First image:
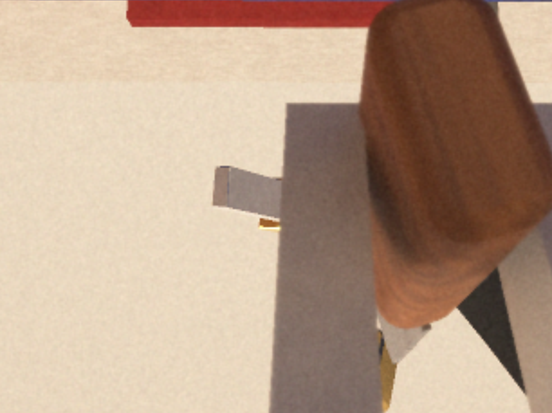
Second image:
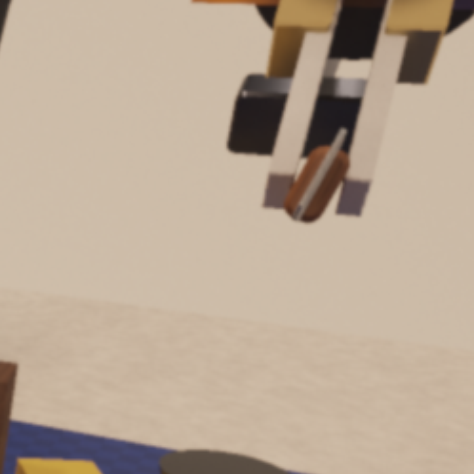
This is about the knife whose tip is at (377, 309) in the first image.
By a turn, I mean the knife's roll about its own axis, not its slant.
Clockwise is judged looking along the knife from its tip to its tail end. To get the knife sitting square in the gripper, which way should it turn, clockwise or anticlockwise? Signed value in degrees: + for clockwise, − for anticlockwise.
-16

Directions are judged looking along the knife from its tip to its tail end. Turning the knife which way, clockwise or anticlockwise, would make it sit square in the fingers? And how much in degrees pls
16 deg anticlockwise

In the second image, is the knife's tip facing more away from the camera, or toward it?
Toward
